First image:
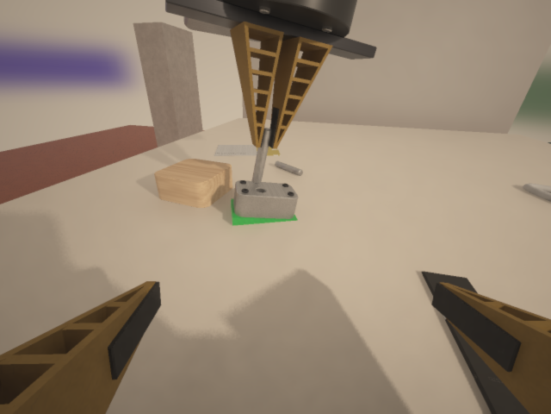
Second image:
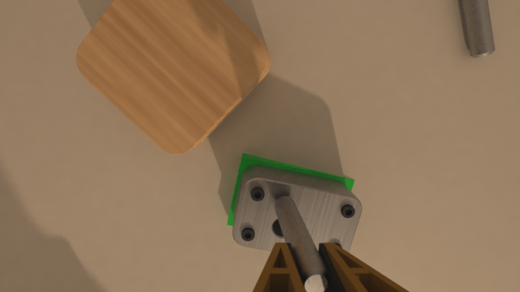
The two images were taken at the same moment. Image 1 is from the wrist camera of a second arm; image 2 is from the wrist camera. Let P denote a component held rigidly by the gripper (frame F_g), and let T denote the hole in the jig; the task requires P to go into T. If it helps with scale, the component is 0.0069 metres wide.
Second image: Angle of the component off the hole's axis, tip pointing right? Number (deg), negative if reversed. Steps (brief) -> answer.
Tip at [284, 204]
30 mm back along its center line: [306, 260]
If it were straight, that would be at [300, 257]
The difference has a component of 4.7 px right
At about 4.23 px/mm, that's 4.7 / 4.23 = 1.1 mm
Its tail end leans asin(1.1 / 30) = 2° that way, so its tip points left
Answer: -2

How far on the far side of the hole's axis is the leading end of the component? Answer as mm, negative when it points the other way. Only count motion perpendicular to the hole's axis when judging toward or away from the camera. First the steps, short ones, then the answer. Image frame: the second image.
The second image: tip at [284, 204], hole at [283, 227]
The first image: tip at [256, 182], hole at [261, 190]
Let g be the gap along the axis, d the offset away from the second image's camera, and s the offset to the right in the second image
s ≈ 2.4 mm
In the second image it looks -7.2 mm out along the axis: 0.5 g + 0.87 d - 0.02 s = -7.2
In the first image it looks 4.8 mm out along the axis: 0.92 g - 0.29 d + 0.25 s = 4.8
Solving: g = 1.7 mm, d = -9.2 mm
Answer: -9.2

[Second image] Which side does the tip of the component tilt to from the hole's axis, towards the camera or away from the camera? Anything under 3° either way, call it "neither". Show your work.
Tip at [284, 204]
30 mm back along its center line: [306, 260]
If it were straight, that would be at [300, 257]
The difference has a component of 4.0 px away from the camera
At about 3.69 px/mm, that's 4.0 / 3.69 = 1.1 mm
Its tail end leans asin(1.1 / 30) = 2° that way, so its tip points towards the camera
Answer: neither
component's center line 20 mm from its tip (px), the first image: [261, 155]
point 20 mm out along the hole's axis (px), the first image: [265, 162]
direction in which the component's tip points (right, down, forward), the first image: [-0.20, 0.87, 0.44]
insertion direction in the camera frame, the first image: [-0.15, 0.88, 0.44]
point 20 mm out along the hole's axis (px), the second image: [292, 263]
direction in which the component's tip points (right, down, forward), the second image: [-0.10, -0.26, 0.96]
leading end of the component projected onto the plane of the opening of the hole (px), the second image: [283, 202]
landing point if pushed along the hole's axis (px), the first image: [256, 184]

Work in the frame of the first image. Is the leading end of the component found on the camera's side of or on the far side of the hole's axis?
far side

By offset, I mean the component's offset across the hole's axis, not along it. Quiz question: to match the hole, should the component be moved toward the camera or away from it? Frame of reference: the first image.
Toward it
